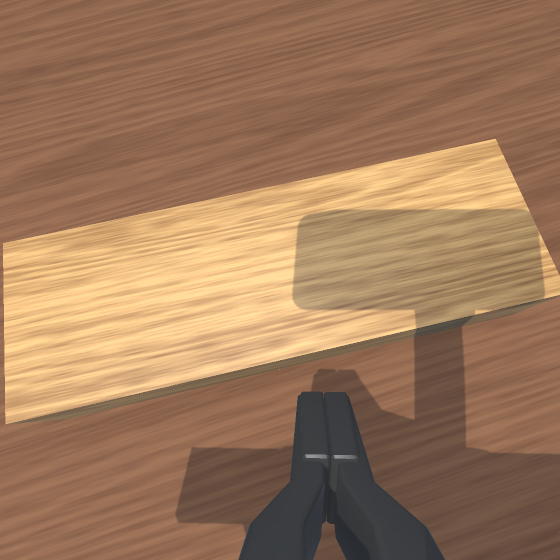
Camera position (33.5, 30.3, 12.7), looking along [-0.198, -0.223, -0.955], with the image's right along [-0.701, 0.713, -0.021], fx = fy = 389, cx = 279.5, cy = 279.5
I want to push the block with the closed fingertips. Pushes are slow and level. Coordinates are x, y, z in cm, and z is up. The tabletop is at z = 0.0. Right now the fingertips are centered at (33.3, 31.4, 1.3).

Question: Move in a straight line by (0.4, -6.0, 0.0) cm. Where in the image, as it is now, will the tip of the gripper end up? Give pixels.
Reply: (166, 287)

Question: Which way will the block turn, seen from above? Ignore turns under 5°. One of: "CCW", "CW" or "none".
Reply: CW

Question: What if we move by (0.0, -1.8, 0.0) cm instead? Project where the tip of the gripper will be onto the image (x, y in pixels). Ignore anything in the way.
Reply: (275, 375)

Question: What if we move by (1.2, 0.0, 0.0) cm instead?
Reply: (292, 456)
